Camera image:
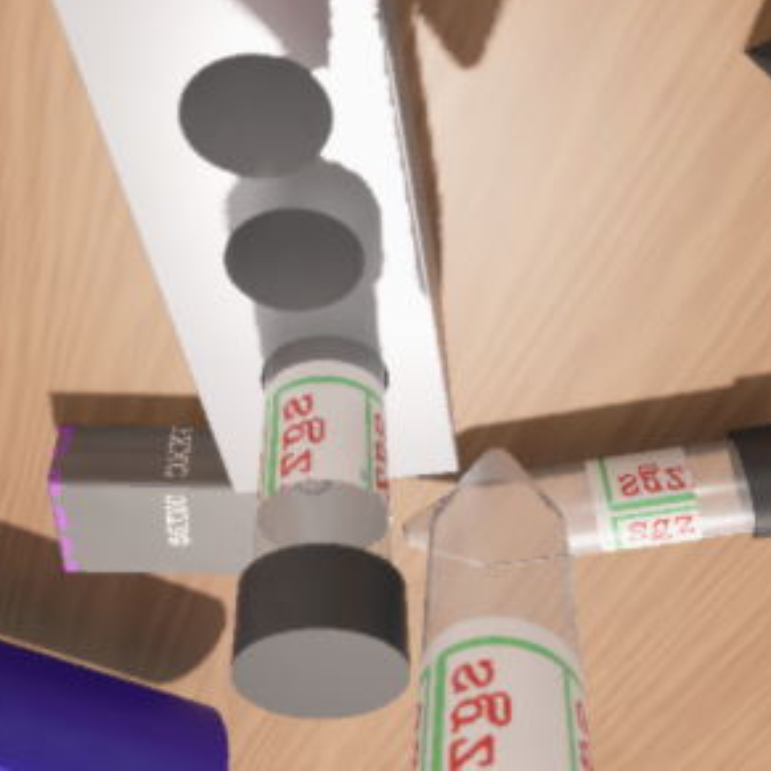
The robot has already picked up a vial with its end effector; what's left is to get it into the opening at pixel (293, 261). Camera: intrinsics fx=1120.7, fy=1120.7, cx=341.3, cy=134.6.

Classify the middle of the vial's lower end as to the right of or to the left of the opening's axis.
Right
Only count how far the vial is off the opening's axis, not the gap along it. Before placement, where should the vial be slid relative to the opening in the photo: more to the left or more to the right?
It should be slid more to the left.
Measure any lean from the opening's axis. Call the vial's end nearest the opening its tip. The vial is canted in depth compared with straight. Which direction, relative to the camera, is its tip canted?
Away from the camera
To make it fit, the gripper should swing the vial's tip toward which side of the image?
Left
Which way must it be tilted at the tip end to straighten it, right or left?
left
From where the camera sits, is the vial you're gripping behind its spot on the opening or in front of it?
Behind
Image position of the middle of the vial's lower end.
[497, 461]
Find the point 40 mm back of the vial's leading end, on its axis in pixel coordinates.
[501, 712]
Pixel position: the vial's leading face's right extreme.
[512, 461]
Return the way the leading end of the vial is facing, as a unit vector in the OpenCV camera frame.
[0.12, -0.34, 0.93]
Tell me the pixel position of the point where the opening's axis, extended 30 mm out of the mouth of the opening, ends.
[284, 463]
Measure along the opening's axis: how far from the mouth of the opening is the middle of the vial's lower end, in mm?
11.3 mm
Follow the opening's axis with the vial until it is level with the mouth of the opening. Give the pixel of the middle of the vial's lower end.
[488, 393]
